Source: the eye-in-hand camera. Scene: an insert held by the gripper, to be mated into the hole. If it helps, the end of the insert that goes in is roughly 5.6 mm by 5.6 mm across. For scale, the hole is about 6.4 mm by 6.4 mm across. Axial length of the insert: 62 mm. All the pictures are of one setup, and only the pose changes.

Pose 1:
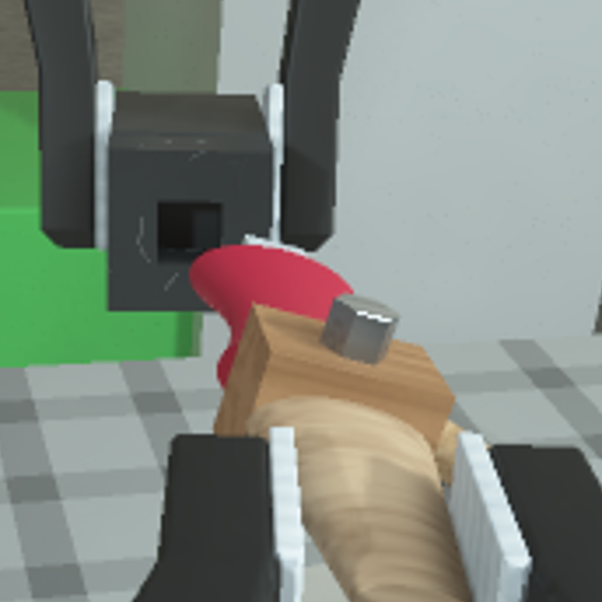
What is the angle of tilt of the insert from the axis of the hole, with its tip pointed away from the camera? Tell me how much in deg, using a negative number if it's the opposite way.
-2
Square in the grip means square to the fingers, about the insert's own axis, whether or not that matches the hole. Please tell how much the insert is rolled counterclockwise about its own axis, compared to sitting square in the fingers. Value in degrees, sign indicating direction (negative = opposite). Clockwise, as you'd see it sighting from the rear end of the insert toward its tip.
-15
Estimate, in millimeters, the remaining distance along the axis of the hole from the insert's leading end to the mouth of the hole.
Unclear from nearly end-on: probably 8 to 24 mm. A side view would settle it.

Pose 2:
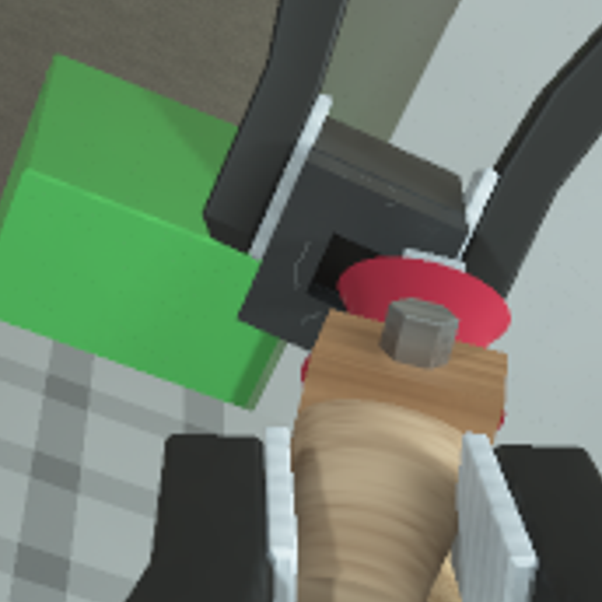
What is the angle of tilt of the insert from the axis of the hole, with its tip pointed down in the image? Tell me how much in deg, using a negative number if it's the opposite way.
-3
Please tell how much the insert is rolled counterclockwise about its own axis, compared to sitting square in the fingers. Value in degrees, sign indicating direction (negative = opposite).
-9
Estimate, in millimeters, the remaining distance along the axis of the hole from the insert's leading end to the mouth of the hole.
Unclear from nearly end-on: probably 0 to 12 mm. A side view would settle it.

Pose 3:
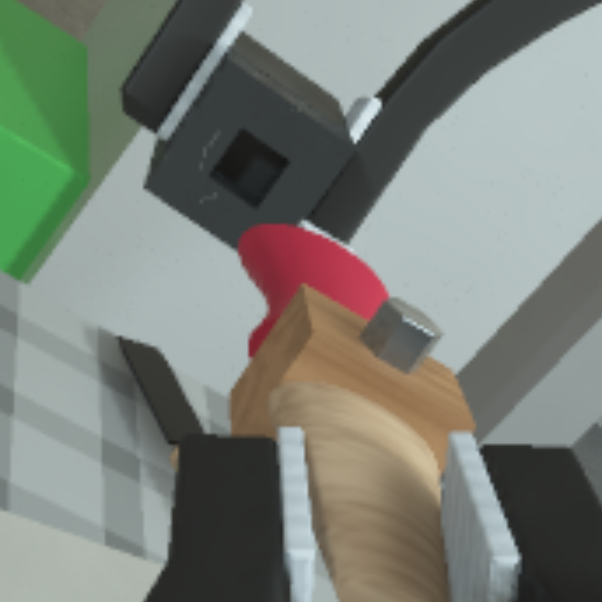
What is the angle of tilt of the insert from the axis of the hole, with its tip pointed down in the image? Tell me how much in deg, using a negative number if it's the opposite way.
-3
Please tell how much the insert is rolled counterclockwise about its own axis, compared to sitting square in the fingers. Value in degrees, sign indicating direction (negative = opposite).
-30
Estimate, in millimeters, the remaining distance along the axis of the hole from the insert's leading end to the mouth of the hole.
Unclear from nearly end-on: probably 21 to 38 mm. A side view would settle it.

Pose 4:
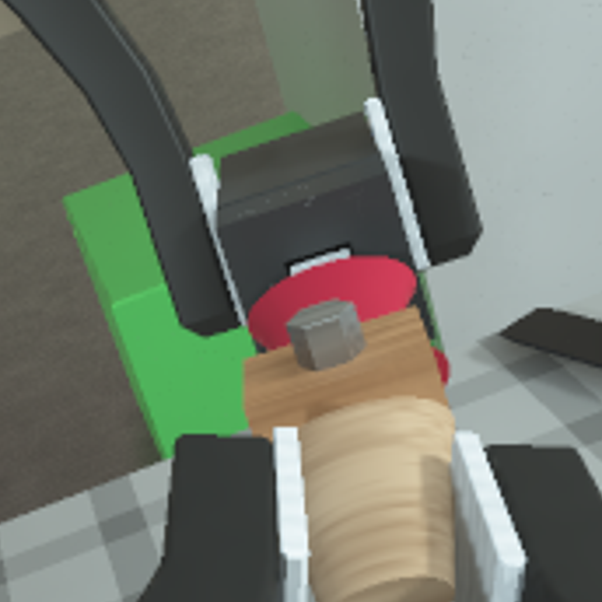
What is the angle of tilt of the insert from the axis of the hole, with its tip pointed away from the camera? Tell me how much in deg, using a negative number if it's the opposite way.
0
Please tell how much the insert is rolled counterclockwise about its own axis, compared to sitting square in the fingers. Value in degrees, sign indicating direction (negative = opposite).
20
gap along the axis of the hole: 0.2 mm

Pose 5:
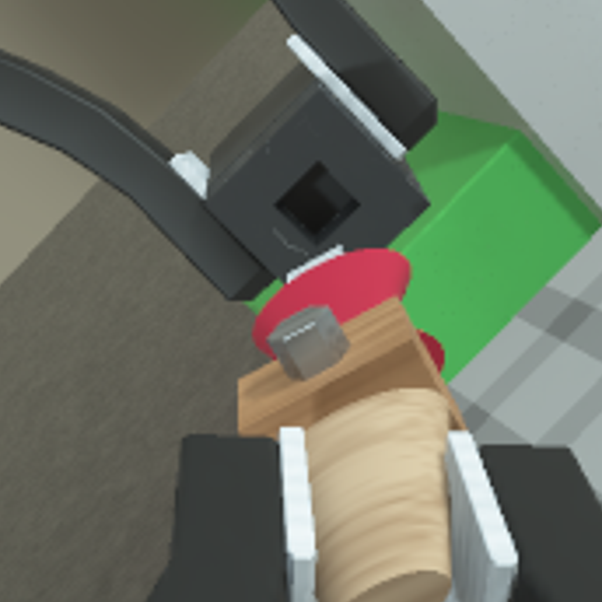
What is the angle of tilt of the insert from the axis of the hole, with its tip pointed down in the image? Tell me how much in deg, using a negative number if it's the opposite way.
-2
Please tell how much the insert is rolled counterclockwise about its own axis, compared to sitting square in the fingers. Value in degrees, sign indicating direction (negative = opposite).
32
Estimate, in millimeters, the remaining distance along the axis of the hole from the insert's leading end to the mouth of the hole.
Unclear from nearly end-on: probably 12 to 28 mm. A side view would settle it.

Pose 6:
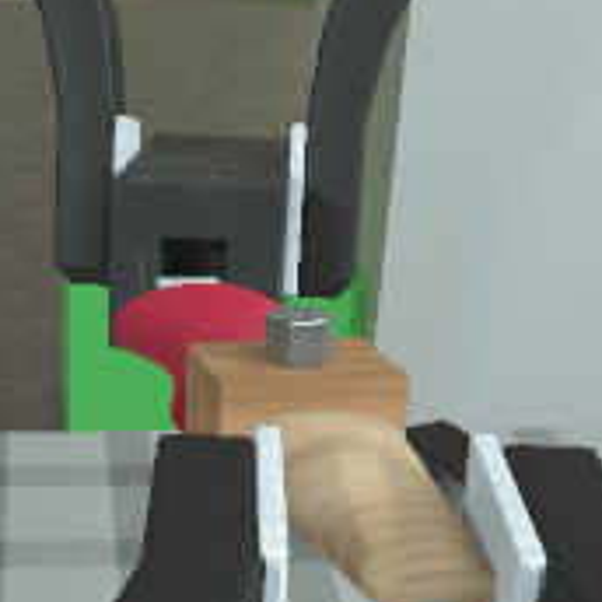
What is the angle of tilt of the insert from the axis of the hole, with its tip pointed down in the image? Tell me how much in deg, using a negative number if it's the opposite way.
0
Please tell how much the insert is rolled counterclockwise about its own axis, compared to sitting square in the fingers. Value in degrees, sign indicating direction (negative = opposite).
0
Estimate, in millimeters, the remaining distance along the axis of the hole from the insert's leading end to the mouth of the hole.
Unclear from nearly end-on: probably 3 to 18 mm. A side view would settle it.

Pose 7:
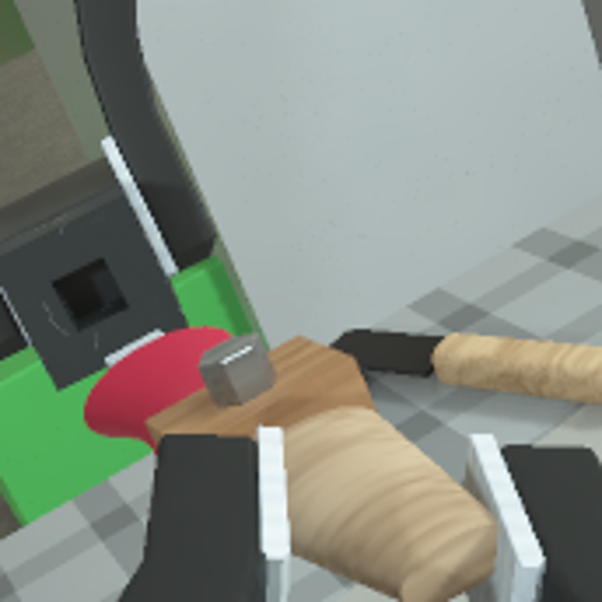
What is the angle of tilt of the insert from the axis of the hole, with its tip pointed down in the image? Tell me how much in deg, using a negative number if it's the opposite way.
5
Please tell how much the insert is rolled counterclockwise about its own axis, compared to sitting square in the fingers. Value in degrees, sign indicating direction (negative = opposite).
27
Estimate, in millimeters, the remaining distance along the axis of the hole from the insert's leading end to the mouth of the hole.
Unclear from nearly end-on: probably 23 to 40 mm. A side view would settle it.

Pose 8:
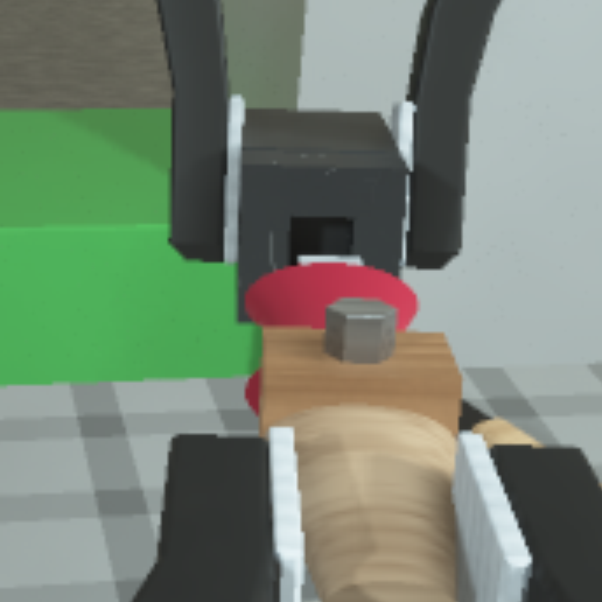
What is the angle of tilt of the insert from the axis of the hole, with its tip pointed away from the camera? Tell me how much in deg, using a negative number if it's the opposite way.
0
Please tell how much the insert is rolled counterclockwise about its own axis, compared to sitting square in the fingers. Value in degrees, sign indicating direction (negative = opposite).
0
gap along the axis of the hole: 13.1 mm
